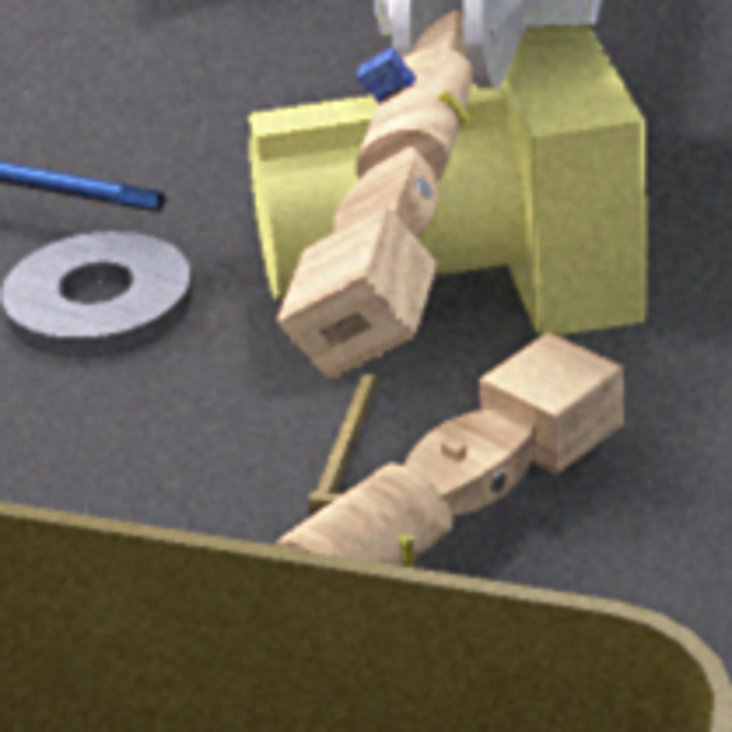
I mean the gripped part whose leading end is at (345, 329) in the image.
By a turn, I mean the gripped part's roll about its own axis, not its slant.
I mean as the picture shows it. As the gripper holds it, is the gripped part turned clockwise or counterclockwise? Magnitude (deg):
28.0 deg counterclockwise
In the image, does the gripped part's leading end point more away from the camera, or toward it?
Toward
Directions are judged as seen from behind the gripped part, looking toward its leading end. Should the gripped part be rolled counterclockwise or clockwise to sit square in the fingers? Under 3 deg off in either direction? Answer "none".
Counterclockwise
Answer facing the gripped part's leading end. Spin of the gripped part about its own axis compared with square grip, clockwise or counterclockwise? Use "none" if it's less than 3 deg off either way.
Counterclockwise
